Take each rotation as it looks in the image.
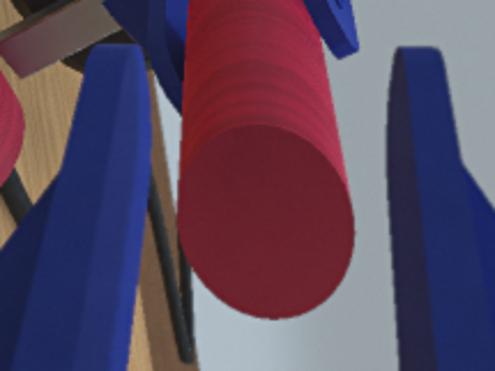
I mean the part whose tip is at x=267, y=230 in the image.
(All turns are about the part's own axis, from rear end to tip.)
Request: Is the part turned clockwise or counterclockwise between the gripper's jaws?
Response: clockwise

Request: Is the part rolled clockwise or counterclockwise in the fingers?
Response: clockwise
